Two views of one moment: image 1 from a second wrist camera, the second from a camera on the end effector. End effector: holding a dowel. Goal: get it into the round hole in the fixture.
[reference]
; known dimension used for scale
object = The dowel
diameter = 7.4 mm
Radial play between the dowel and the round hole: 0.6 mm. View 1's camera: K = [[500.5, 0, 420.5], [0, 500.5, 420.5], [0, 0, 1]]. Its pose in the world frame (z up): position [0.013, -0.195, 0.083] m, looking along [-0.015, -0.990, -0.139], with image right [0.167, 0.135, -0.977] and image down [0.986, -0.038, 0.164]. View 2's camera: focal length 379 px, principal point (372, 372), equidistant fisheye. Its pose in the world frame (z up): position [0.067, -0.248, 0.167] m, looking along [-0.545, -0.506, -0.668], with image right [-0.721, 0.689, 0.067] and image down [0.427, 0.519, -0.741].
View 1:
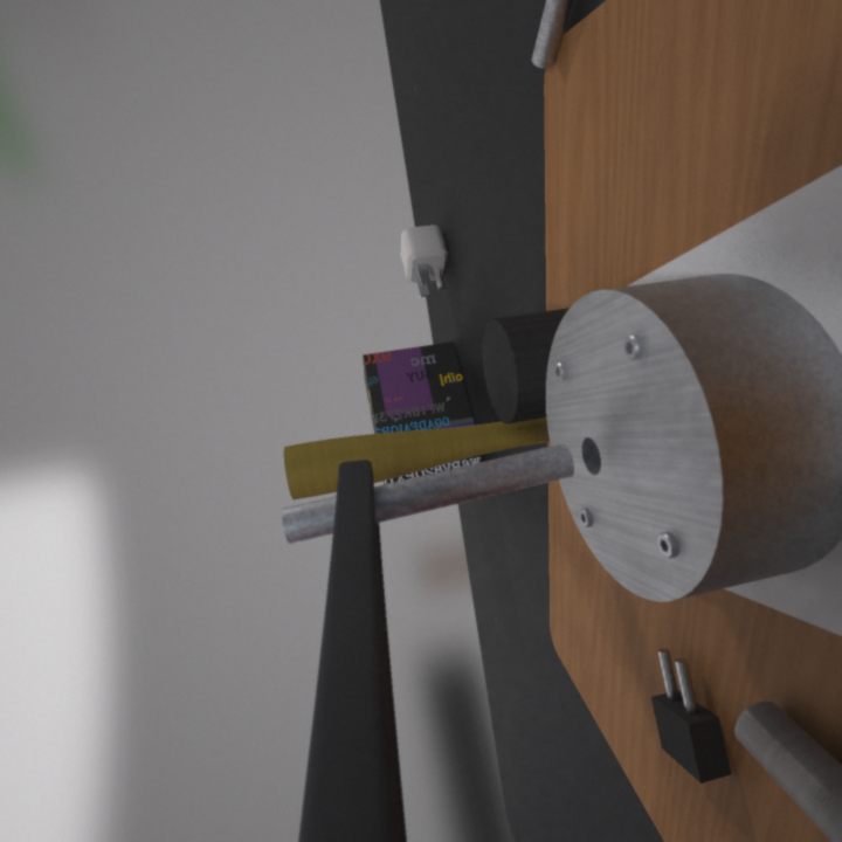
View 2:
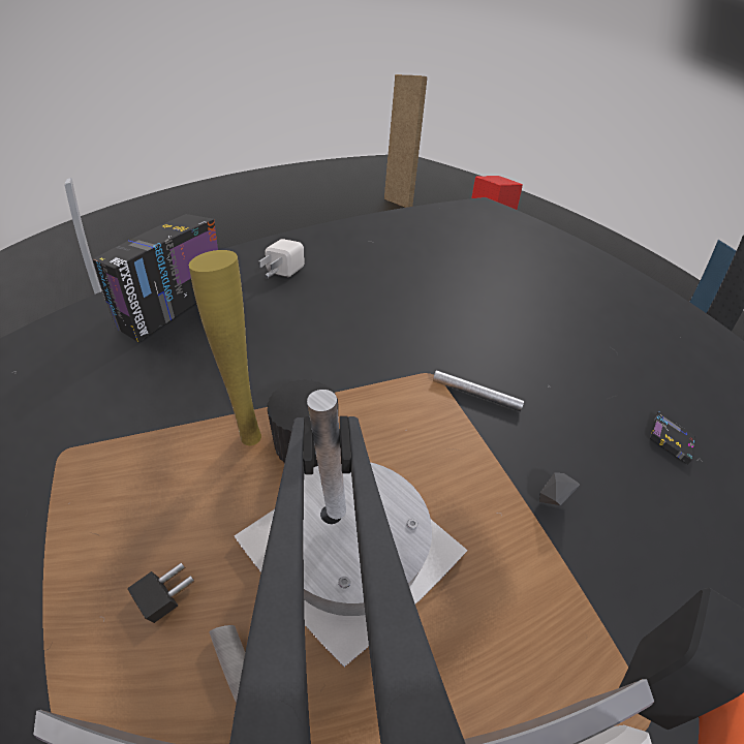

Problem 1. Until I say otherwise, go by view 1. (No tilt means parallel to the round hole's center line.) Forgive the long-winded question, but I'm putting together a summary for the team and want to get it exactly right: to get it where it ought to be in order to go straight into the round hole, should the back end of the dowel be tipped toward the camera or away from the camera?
Toward

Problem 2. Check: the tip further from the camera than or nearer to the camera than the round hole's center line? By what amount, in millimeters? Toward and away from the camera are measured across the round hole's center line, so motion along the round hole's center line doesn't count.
nearer, 2.7 mm

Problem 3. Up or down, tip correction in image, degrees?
Down 2.5°
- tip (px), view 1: (566, 460)
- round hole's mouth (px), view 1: (591, 456)
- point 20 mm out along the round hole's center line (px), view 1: (506, 472)
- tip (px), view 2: (336, 510)
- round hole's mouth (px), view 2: (331, 514)
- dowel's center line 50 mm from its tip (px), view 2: (325, 427)
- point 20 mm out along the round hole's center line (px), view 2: (330, 489)
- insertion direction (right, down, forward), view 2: [-0.07, 0.74, 0.67]
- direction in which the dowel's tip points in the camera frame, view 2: [-0.01, 0.73, 0.68]
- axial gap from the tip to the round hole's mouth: 7.1 mm
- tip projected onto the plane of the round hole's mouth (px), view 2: (336, 518)
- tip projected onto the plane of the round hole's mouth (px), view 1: (596, 454)
